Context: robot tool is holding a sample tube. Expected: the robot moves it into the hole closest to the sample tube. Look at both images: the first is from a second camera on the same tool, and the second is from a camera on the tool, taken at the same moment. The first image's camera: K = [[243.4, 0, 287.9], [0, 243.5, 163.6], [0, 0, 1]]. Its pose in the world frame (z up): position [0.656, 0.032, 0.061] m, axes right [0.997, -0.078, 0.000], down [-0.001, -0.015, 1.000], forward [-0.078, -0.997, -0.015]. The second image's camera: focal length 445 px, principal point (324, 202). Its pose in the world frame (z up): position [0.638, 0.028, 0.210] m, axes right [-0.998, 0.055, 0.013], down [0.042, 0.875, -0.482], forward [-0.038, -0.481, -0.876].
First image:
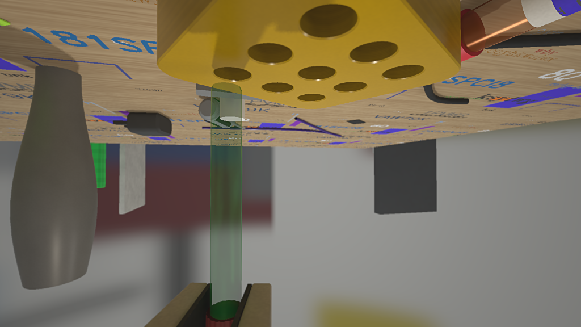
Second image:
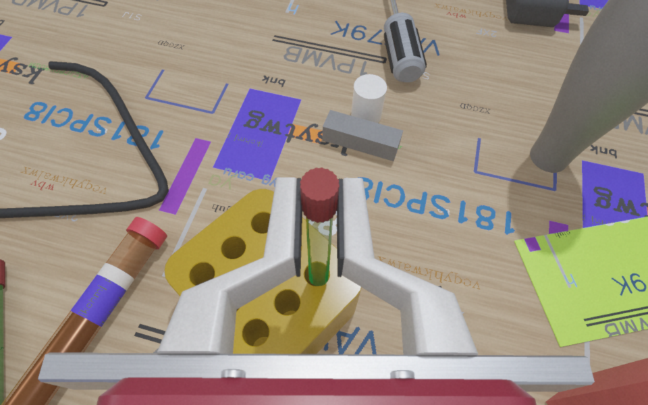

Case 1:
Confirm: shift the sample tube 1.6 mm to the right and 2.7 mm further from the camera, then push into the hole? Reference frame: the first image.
Yes. It's already straight, so go ahead.
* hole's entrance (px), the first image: (232, 75)
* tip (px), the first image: (226, 87)
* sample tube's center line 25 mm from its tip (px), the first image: (226, 180)
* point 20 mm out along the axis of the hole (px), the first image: (232, 145)
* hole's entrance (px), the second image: (316, 273)
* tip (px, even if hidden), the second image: (318, 277)
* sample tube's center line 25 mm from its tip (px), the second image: (319, 253)
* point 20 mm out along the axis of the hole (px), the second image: (316, 255)
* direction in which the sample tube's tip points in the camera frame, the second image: [-0.01, 0.48, 0.88]
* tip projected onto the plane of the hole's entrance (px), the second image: (318, 281)
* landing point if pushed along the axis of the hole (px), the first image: (226, 70)
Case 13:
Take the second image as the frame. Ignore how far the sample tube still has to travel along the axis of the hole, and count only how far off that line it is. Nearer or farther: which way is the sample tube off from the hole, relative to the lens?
Nearer
